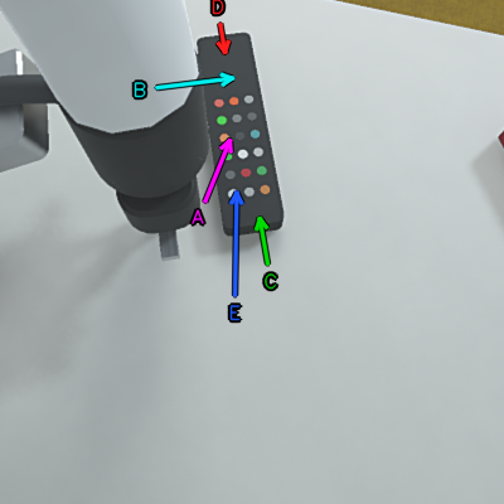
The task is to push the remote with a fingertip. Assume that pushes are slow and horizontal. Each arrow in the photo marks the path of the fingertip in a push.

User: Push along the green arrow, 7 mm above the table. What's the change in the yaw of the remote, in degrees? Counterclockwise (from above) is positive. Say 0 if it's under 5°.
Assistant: 0
